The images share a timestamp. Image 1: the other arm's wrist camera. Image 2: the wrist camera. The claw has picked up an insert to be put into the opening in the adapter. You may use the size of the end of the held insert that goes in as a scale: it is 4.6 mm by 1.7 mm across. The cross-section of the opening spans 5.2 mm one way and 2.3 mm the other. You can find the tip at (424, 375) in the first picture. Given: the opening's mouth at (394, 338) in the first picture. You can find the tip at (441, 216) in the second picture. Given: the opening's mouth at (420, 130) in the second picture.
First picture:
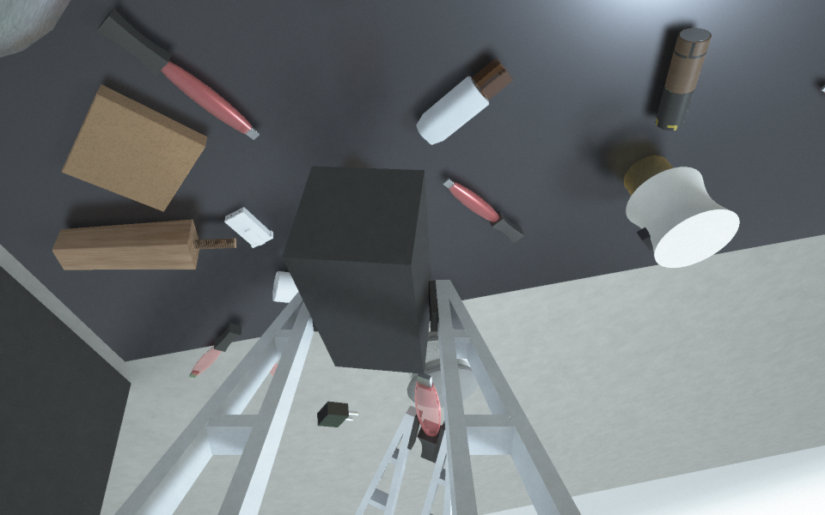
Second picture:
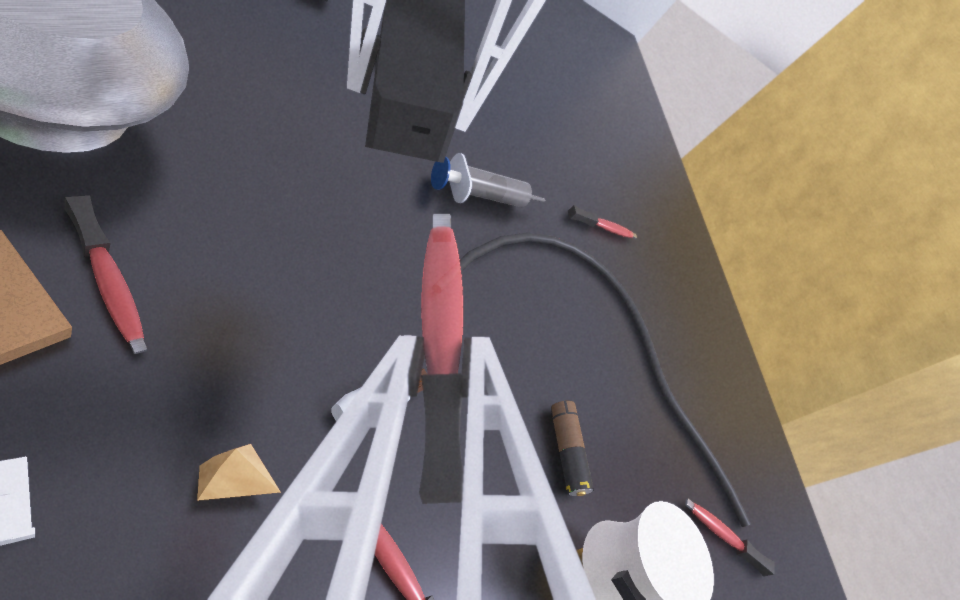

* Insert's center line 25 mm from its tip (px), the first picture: (427, 407)
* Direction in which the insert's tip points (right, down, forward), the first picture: [-0.07, -0.65, -0.76]
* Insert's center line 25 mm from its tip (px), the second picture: (442, 293)
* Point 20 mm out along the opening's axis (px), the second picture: (417, 183)
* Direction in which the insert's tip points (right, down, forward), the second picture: [-0.04, -0.82, 0.56]
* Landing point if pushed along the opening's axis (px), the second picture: (444, 137)
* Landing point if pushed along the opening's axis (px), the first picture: (419, 337)

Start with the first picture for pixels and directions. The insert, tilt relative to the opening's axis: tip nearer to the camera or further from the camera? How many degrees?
Further, 5.1°

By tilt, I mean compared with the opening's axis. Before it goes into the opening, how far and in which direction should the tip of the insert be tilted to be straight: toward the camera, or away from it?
5.1° toward the camera

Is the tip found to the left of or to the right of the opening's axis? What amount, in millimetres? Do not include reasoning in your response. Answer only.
Right, 7 mm

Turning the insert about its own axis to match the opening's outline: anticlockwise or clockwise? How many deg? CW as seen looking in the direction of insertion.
Clockwise, 16.3°
